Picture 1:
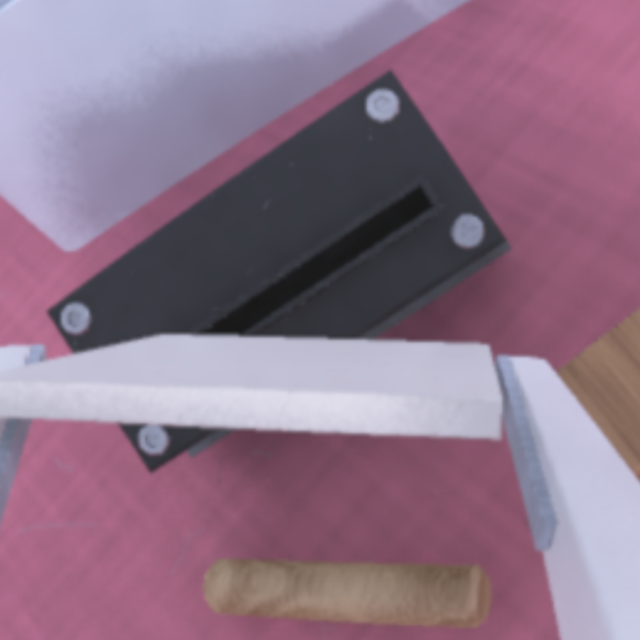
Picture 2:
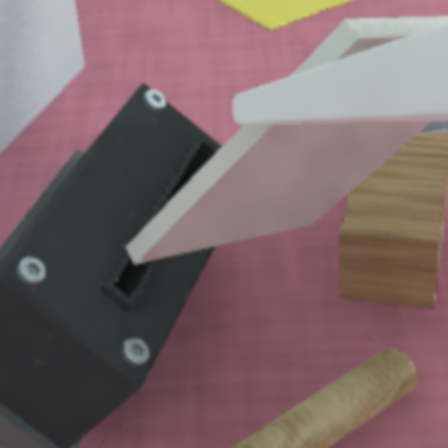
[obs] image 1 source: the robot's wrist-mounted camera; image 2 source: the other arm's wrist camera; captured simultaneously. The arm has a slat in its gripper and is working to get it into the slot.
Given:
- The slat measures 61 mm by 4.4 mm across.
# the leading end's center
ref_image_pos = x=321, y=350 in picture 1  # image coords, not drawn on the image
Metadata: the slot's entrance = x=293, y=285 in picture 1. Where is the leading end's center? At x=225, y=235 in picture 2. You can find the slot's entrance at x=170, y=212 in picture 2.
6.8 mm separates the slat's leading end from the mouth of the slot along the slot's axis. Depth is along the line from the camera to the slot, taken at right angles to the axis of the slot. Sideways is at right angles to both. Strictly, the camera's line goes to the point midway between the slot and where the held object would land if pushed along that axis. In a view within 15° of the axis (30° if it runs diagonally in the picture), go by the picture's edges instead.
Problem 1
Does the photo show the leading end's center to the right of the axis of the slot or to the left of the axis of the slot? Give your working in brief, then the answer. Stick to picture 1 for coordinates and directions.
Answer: Leading end at x=321, y=350, slot at x=293, y=285
Gap along the axis ≈ 6.8 mm
Pushed straight in, it lands at x=326, y=348
Its miss has a component of 33.3 px right
Scale that way ≈ 5.2 px/mm
Offset = 33.3 / 5.2 = 6.4 mm
=> right

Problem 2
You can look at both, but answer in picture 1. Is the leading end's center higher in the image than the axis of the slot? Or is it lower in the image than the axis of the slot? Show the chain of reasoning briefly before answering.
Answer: Leading end at x=321, y=350, slot at x=293, y=285
Gap along the axis ≈ 6.8 mm
Pushed straight in, it lands at x=326, y=348
Its miss has a component of 62.9 px toward the bottom of the picture
Scale that way ≈ 5.23 px/mm
Offset = 62.9 / 5.23 = 12.0 mm
=> lower

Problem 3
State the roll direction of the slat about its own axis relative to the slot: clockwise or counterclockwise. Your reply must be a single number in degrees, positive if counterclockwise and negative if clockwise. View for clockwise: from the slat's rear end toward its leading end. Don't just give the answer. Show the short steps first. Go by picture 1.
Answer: Across its leading end, its midline runs from x=321, y=362 to x=322, y=338
Matched to the slot, that would run from x=328, y=360 to x=315, y=340
So it's rolled about 35° clockwise
=> -35
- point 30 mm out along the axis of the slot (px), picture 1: x=265, y=287
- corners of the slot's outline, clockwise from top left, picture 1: x=158, y=361, x=420, y=185, x=434, y=206, x=171, y=381
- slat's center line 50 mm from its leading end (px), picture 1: x=270, y=379
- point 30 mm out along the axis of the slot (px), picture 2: x=238, y=143
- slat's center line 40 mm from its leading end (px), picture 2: x=325, y=142
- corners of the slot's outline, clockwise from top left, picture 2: x=203, y=140, x=216, y=151, x=130, y=297, x=114, y=285
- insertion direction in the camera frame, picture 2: [-0.52, 0.55, 0.65]
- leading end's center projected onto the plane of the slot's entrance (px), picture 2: x=210, y=249
